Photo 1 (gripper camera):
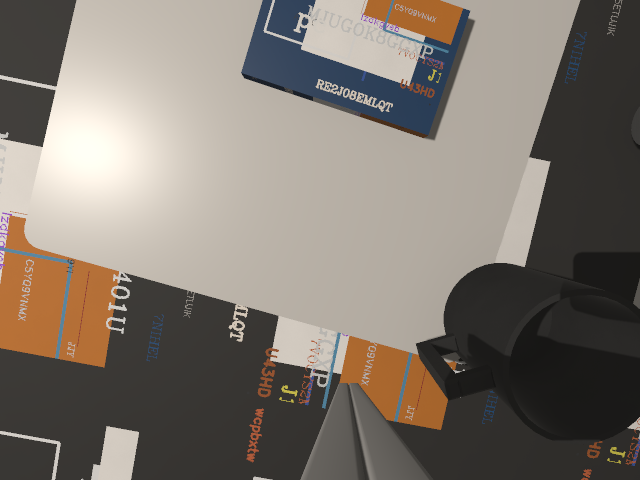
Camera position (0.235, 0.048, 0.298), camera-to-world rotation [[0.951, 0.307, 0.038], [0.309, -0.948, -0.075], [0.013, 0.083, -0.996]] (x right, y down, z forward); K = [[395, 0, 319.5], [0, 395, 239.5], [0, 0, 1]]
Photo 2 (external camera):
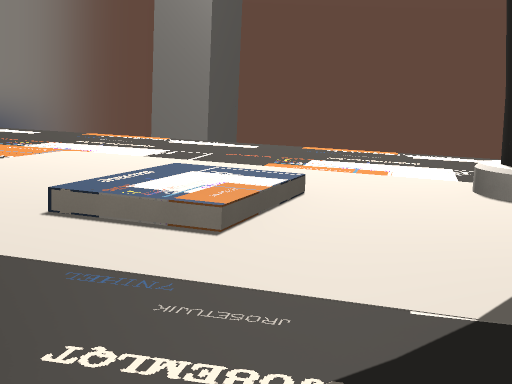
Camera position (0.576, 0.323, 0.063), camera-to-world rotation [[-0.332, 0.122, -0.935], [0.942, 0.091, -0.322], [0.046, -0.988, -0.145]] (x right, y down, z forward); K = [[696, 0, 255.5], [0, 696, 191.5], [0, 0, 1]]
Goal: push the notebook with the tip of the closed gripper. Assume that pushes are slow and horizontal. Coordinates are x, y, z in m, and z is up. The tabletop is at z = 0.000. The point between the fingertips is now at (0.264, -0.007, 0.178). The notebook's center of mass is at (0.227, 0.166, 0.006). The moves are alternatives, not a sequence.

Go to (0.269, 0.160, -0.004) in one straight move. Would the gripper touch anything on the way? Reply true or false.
true

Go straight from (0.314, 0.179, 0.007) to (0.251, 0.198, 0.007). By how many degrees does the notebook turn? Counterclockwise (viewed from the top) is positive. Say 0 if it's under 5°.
21

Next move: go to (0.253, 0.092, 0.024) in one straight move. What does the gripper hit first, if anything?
Nothing

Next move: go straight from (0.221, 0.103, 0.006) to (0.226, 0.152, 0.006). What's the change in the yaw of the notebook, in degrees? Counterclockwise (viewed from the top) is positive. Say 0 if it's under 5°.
0

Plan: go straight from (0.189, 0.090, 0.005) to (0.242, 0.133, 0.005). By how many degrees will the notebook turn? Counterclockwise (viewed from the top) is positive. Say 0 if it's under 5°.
14

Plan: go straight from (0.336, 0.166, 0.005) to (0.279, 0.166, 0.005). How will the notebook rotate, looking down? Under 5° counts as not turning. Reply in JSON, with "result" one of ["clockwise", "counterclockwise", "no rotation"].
{"result": "no rotation"}

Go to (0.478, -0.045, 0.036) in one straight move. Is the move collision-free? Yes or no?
No

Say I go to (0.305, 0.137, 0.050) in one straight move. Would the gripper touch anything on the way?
No

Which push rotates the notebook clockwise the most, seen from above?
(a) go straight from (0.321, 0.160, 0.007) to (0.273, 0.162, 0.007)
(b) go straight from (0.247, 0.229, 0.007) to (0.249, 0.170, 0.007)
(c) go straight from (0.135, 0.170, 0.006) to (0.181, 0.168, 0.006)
(b)
